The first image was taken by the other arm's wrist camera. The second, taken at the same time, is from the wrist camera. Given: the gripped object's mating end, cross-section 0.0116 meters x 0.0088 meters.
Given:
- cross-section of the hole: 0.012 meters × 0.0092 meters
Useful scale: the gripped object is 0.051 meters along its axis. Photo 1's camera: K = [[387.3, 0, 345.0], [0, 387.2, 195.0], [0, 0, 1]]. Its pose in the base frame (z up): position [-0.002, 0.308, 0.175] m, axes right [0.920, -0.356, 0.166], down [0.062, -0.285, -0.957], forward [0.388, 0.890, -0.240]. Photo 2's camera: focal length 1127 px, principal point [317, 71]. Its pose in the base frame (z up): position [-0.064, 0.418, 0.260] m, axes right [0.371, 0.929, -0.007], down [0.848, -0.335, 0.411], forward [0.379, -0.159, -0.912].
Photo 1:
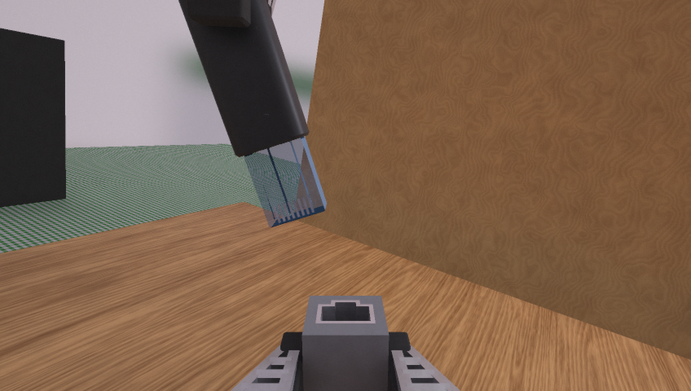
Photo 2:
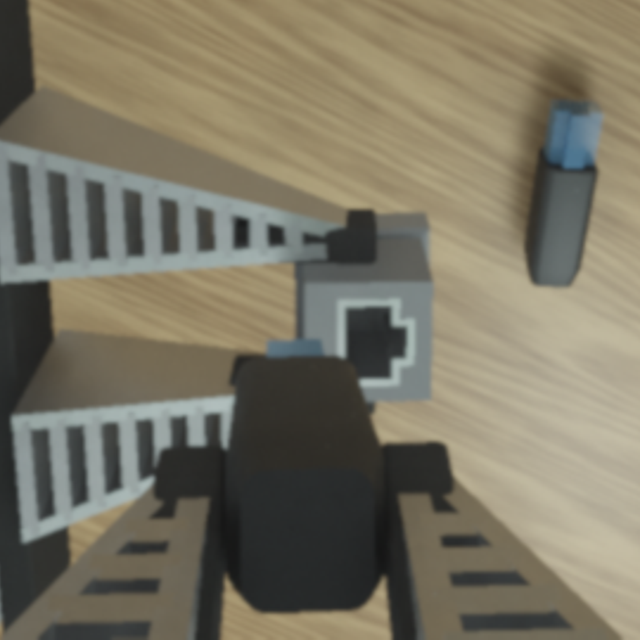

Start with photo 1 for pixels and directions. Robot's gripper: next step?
Swing the gripped object's back end 17° right and 2° towards the camera, pivoting on its tip. Move the gripped object 10 mm right and 10 mm away from the camera. Then guide it straight in.
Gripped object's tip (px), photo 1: [299, 215]
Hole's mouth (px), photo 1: [345, 313]
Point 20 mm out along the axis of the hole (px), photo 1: [345, 236]
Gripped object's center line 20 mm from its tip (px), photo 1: [266, 121]
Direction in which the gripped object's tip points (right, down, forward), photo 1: [0.30, 0.94, 0.18]
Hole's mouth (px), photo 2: [368, 343]
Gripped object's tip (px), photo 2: [294, 387]
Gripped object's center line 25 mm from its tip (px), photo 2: [299, 445]
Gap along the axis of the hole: 28 mm
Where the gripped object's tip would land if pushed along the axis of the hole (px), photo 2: [294, 286]
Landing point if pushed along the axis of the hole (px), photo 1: [302, 338]
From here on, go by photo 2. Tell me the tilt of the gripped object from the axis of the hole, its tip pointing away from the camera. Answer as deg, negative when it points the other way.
+17
